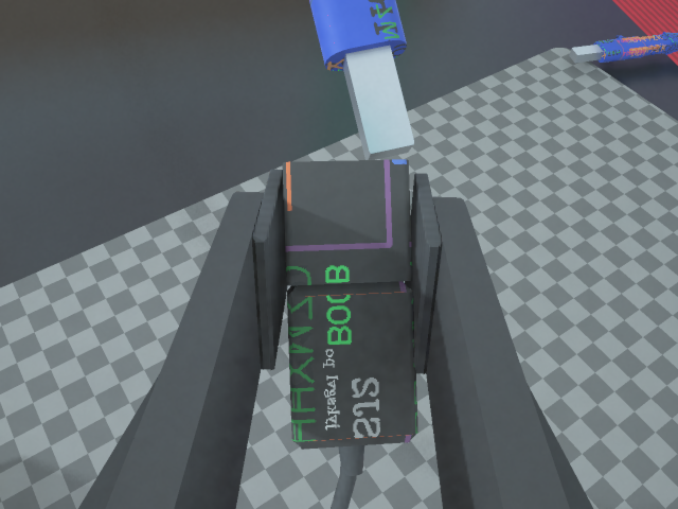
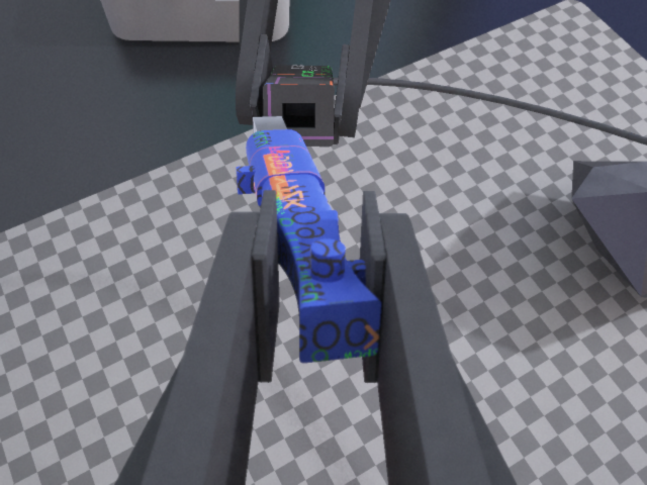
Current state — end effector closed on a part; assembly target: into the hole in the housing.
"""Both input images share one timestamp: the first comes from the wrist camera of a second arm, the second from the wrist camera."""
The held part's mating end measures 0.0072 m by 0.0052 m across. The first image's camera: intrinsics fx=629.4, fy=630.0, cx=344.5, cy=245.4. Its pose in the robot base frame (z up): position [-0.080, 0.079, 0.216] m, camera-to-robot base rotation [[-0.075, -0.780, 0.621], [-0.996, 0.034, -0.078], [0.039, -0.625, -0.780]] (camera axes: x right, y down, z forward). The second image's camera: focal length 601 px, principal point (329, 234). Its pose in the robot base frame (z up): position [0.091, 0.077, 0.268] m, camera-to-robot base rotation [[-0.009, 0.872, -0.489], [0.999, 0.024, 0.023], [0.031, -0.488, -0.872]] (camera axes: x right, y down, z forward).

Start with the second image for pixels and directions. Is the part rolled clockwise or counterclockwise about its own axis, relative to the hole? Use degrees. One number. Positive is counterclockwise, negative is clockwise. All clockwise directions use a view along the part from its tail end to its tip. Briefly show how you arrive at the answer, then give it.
Across its tip, its midline runs from (253, 126) to (281, 125)
Matched to the hole, that would run from (253, 126) to (281, 125)
So it's rolled about 0°
So: 0
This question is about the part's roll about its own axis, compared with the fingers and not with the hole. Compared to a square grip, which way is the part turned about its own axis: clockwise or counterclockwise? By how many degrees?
Clockwise, 1 deg
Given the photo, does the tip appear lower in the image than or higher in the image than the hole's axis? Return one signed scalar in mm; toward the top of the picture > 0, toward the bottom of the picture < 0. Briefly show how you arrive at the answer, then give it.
Tip at (267, 126), hole at (298, 115)
Gap along the axis ≈ 2.4 mm
Pushed straight in, it lands at (268, 124)
Its miss has a component of 8.2 px toward the bottom of the picture
Scale that way ≈ 3.89 px/mm
Offset = 8.2 / 3.89 = 2.1 mm
So: -2.1
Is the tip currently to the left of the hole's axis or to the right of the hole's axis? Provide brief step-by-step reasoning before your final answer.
Tip at (267, 126), hole at (298, 115)
Gap along the axis ≈ 2.4 mm
Pushed straight in, it lands at (268, 124)
Its miss has a component of 30.9 px left
Scale that way ≈ 3.9 px/mm
Offset = 30.9 / 3.9 = 7.9 mm
So: Left
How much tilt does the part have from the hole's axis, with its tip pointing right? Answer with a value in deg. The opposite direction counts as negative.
-11
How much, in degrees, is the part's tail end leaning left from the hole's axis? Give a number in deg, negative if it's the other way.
-11
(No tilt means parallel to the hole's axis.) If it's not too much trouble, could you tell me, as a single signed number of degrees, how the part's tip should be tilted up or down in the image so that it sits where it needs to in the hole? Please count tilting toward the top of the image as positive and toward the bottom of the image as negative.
-6°
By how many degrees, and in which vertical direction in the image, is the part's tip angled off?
6° up
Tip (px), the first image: (389, 153)
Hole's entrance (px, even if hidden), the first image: (341, 168)
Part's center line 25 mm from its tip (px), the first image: (353, 4)
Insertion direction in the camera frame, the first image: [0.03, 1.00, 0.00]
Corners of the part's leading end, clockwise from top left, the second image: (252, 116), (281, 115), (281, 135), (253, 136)
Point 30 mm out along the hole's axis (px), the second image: (293, 144)
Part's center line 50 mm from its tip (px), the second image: (297, 212)
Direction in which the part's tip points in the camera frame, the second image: [-0.20, -0.47, 0.86]
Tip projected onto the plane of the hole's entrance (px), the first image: (390, 168)
